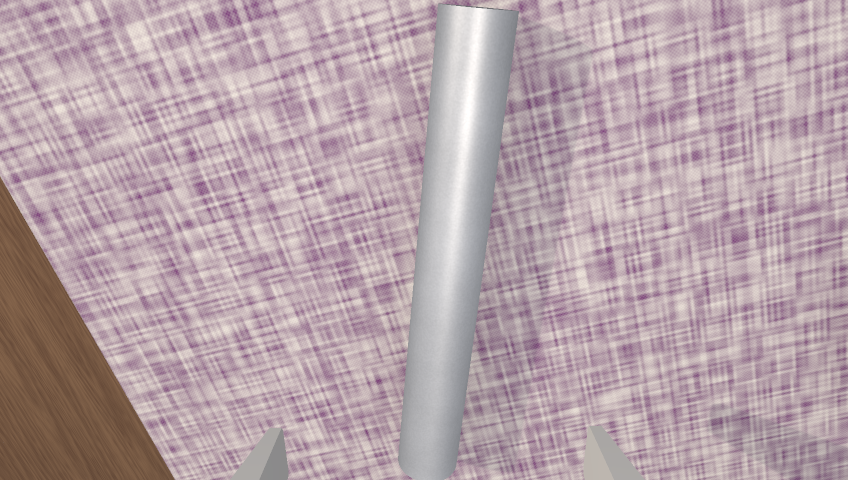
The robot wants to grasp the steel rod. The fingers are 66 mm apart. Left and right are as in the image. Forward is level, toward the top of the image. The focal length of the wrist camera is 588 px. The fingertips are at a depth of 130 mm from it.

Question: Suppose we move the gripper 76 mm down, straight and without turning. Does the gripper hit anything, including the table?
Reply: No

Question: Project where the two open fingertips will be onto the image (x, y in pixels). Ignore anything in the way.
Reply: [336, 289] and [530, 287]

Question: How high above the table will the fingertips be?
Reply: 26 mm

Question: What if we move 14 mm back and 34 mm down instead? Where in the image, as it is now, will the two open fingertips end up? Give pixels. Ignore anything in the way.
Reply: [317, 401] and [550, 399]

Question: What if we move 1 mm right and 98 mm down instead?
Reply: [347, 263] and [523, 261]
